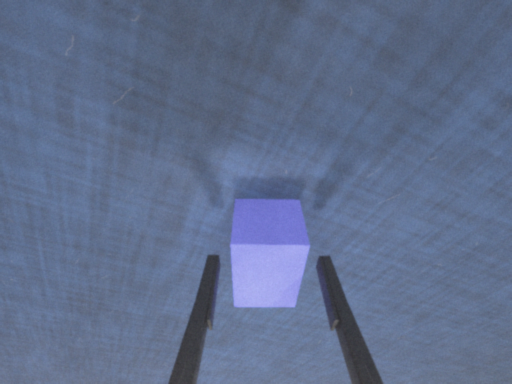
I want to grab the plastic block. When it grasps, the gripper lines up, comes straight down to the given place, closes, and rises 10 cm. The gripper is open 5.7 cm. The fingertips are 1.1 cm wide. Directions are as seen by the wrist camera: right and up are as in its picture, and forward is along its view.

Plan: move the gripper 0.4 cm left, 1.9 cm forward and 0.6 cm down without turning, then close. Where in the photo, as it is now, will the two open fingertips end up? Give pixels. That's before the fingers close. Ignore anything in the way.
(217, 261) and (303, 262)

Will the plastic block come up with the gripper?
Yes

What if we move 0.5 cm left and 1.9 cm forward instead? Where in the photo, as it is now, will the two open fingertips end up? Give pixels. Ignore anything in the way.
(216, 252) and (302, 252)

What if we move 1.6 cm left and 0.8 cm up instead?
(192, 247) and (289, 248)
